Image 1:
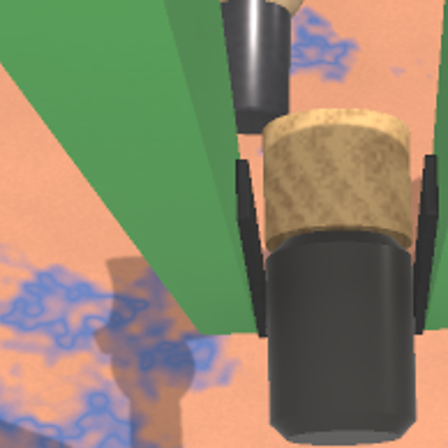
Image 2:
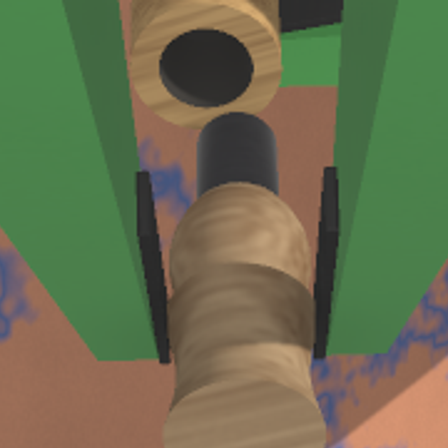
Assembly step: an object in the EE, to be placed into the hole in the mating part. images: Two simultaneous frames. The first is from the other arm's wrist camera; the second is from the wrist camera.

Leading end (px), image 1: [249, 122]
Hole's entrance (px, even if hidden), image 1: [335, 133]
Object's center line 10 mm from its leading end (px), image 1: [250, 13]
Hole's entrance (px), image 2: [206, 69]
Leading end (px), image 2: [236, 143]
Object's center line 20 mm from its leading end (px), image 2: [240, 295]
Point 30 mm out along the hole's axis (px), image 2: [210, 317]
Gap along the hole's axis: 1.0 mm
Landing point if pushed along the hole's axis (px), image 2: [236, 136]
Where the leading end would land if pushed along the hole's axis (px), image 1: [249, 134]
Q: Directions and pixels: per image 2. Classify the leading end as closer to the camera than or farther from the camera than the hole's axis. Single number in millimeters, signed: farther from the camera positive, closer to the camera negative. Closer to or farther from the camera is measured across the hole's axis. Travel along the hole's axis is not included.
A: 7.5
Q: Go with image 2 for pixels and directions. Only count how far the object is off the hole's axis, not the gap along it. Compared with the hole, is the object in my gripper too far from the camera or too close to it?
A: It's too far from the camera.
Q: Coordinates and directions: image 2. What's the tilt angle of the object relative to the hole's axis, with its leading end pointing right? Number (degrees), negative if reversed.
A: 0
